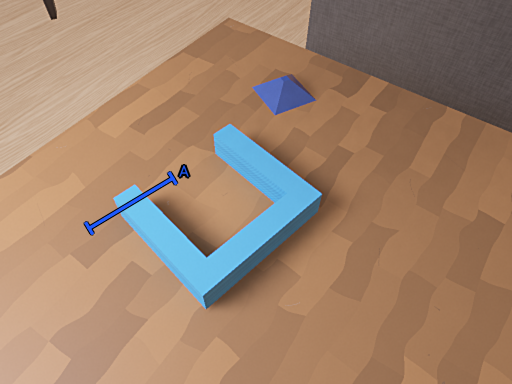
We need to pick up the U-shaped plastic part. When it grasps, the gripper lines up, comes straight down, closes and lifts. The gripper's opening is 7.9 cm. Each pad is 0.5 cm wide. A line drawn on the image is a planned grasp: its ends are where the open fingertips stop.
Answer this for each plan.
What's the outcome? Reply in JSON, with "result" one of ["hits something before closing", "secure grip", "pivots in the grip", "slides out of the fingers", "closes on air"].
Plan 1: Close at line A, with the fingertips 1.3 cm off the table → {"result": "secure grip"}
